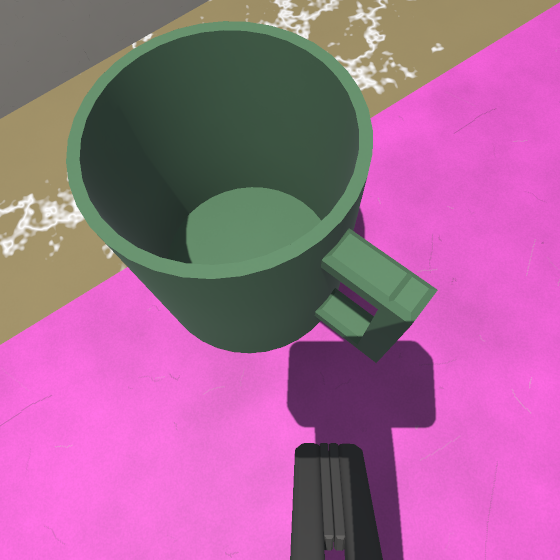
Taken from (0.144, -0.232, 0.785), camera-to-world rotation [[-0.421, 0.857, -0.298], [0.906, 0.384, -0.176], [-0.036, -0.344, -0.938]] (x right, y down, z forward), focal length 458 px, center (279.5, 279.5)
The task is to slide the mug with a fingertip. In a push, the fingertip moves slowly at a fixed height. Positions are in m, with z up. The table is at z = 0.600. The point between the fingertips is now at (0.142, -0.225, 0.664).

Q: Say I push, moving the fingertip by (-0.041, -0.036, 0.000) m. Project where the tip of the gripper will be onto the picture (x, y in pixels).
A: (266, 256)

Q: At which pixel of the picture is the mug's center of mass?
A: (253, 234)

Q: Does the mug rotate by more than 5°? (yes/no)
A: no

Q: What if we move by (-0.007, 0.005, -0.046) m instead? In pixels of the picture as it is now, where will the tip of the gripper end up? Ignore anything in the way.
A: (340, 436)

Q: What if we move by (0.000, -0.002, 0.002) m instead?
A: (322, 445)
